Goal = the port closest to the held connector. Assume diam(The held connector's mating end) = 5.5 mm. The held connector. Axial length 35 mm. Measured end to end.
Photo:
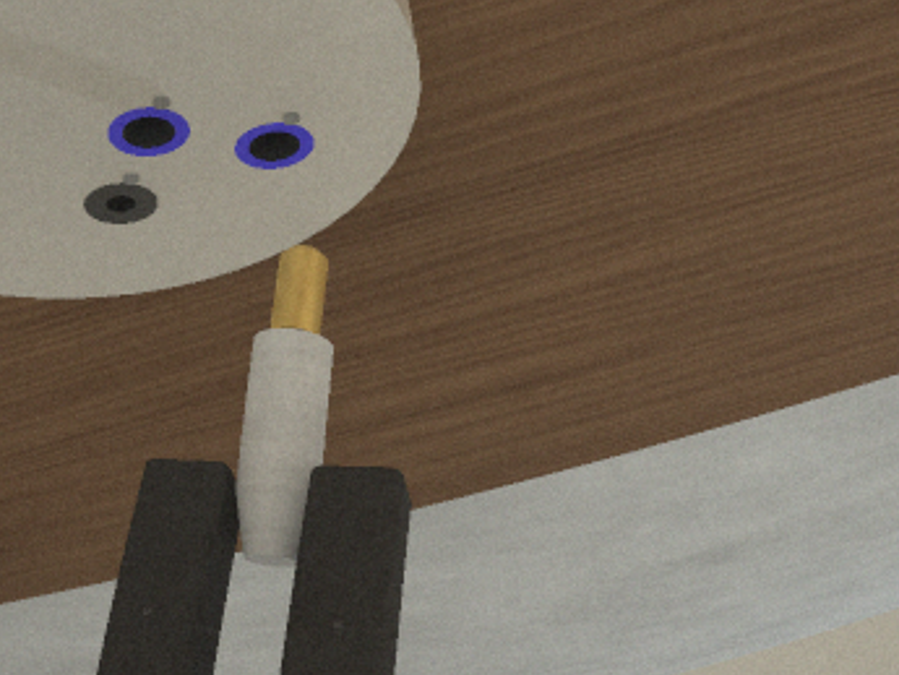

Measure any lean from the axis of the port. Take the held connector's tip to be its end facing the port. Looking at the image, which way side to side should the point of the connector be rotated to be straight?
Left

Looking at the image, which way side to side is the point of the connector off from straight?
Right

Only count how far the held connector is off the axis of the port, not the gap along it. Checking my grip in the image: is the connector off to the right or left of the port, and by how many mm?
Right, 2 mm

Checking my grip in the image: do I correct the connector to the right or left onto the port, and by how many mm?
Left, 2 mm

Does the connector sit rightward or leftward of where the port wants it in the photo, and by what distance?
Rightward, 2 mm

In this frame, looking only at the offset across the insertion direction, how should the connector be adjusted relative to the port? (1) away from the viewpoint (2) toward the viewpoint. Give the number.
2
